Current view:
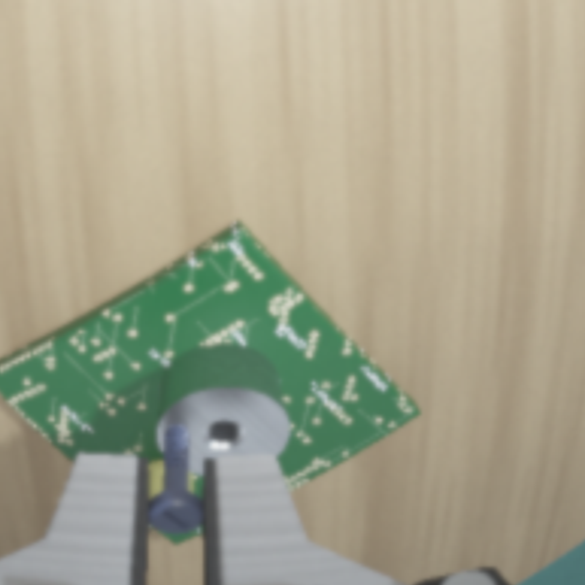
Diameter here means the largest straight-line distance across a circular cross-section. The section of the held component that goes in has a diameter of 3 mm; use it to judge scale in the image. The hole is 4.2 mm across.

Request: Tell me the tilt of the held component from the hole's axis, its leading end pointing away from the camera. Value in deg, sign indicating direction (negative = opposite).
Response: 0.0
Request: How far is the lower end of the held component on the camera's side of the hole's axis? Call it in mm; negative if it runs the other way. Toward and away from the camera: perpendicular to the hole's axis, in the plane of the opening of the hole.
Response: 0.7
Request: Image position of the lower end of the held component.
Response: (176, 433)
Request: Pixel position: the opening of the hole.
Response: (223, 434)
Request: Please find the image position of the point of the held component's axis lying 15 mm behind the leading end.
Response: (175, 511)
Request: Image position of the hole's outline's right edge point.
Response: (241, 433)
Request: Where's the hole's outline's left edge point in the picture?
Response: (206, 435)
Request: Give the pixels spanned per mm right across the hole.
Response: 8.4
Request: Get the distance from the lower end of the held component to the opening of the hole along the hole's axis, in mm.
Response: 0.2 mm
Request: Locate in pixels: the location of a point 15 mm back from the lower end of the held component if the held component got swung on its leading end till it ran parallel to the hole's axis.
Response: (175, 511)
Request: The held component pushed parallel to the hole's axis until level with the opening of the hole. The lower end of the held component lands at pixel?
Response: (176, 432)
